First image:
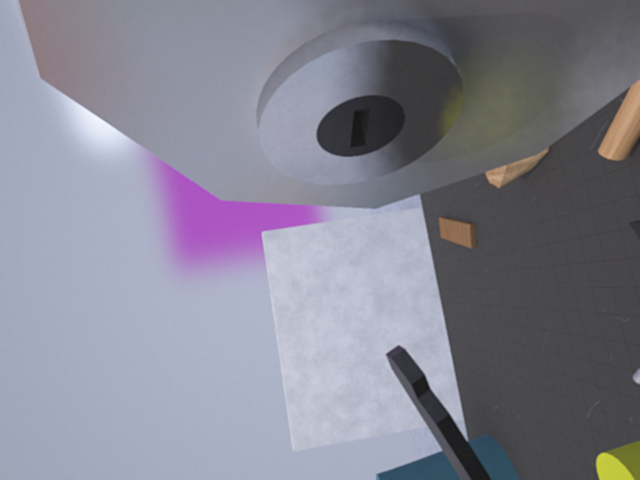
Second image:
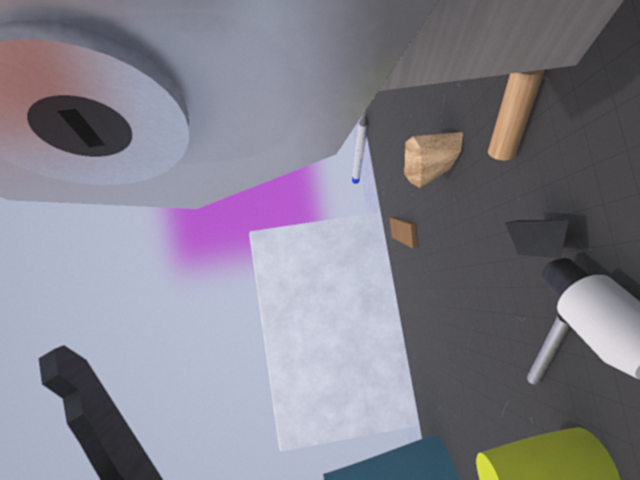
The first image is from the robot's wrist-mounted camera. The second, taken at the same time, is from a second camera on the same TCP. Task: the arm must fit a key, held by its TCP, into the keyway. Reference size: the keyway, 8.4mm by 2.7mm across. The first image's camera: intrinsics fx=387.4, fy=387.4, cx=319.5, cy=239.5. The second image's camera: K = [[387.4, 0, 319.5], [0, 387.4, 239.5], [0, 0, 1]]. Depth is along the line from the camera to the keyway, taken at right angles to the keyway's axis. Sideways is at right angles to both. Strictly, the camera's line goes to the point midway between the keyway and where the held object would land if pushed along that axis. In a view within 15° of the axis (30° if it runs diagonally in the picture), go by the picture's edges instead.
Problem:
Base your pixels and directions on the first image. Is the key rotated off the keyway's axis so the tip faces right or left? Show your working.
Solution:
Tip at [395, 351]
10 mm back along its center line: [437, 419]
If it were straight, that would be at [416, 441]
The difference has a component of 26.0 px right
At about 8.56 px/mm, that's 26.0 / 8.56 = 3.0 mm
Its back end leans asin(3.0 / 10) = 17° that way, so its tip points left
So: left
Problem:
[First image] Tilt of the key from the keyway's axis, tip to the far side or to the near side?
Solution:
near side
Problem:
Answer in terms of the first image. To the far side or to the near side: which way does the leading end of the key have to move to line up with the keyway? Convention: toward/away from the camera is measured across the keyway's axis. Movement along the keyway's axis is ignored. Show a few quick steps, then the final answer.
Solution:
The first image: tip at [395, 351], keyway at [360, 129]
The second image: tip at [51, 351], keyway at [82, 129]
Let g be the gap along the axis, d the offset away from the first image's camera, and s the offset to the right in the first image
s ≈ -2.7 mm
In the first image it looks 26.7 mm out along the axis: 0.79 g + 0.61 d + 0.02 s = 26.7
In the second image it looks -0.9 mm across the axis (right is positive): 0.71 d + 0.71 s = -0.9
Solving: g = 32.8 mm, d = 1.4 mm
So: near side
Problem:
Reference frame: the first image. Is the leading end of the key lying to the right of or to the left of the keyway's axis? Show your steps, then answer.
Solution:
Tip at [395, 351], keyway at [360, 129]
Gap along the axis ≈ 32.7 mm
Pushed straight in, it lands at [344, 139]
Its miss has a component of 17.9 px left
Scale that way ≈ 6.53 px/mm
Offset = 17.9 / 6.53 = 2.7 mm
So: left
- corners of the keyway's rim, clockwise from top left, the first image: [353, 110], [372, 108], [366, 145], [350, 147]
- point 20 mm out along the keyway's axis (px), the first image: [391, 248]
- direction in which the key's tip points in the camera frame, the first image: [-0.53, -0.85, -0.02]
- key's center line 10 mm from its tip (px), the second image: [95, 419]
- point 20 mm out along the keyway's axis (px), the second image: [70, 248]
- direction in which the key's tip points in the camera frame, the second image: [-0.53, -0.85, -0.02]
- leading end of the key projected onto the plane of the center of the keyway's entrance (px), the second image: [75, 139]
